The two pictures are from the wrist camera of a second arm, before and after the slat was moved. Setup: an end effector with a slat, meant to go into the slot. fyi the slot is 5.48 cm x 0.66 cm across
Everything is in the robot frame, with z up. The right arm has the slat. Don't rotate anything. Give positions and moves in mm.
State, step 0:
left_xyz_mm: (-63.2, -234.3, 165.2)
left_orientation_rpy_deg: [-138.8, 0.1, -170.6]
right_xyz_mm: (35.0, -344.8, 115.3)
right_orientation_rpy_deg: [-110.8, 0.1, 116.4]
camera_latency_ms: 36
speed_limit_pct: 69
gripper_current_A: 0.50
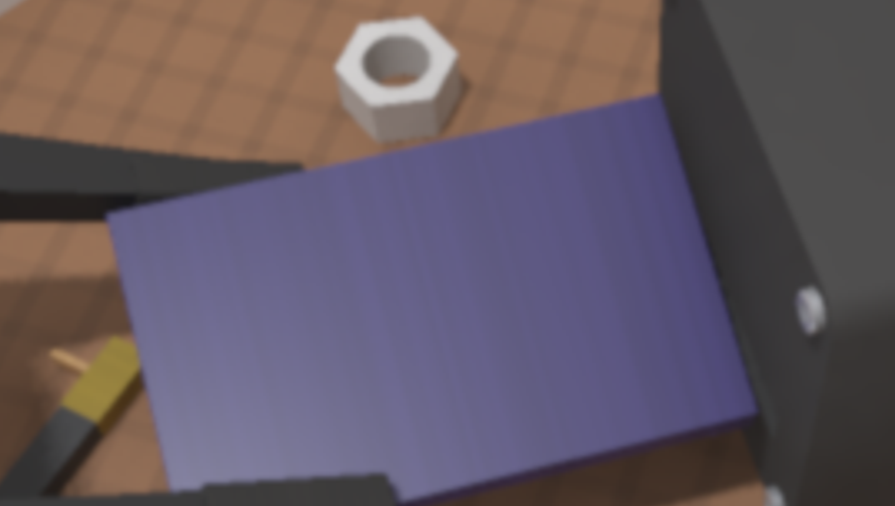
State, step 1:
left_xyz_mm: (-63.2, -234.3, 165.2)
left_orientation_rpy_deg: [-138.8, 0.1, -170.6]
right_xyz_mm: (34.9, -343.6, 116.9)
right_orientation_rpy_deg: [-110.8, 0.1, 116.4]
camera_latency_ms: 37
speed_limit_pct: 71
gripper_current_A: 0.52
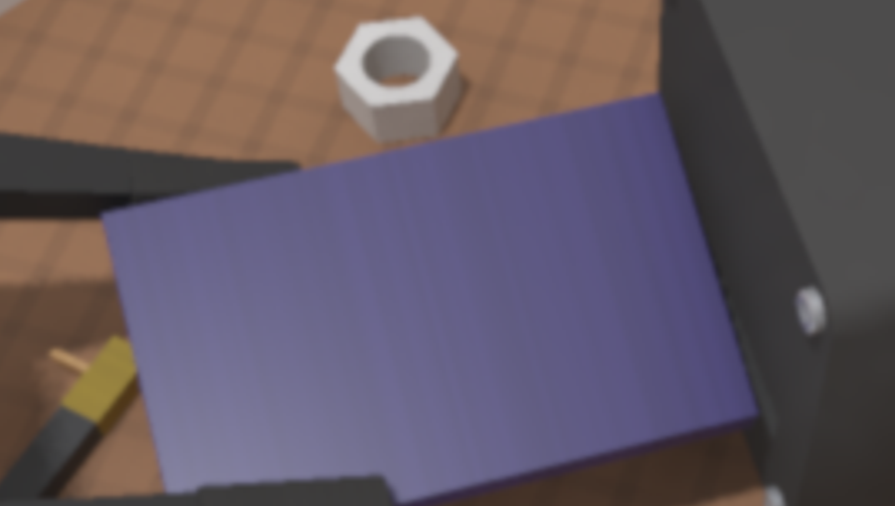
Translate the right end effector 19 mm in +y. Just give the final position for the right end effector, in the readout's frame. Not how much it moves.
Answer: (34.9, -324.6, 116.9)
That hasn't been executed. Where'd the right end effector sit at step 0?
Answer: (35.0, -344.8, 115.3)
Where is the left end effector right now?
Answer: (-63.2, -234.3, 165.2)
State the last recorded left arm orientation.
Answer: [-138.8, 0.1, -170.6]
